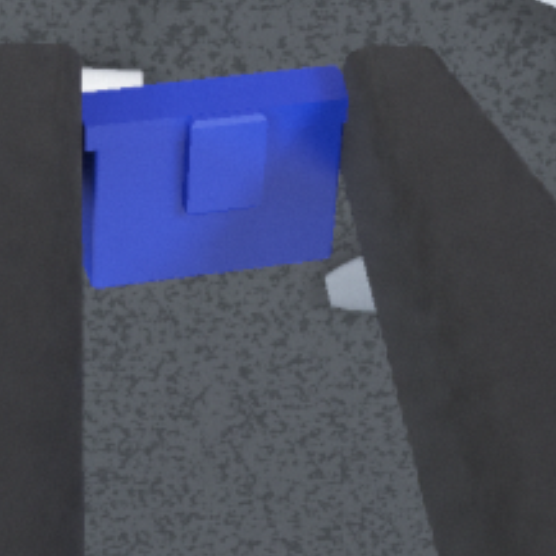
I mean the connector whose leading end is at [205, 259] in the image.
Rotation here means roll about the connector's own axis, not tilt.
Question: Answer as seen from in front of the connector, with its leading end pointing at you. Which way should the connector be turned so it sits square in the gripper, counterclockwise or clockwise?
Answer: counterclockwise
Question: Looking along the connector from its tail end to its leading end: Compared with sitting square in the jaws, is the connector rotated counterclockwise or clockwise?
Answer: counterclockwise
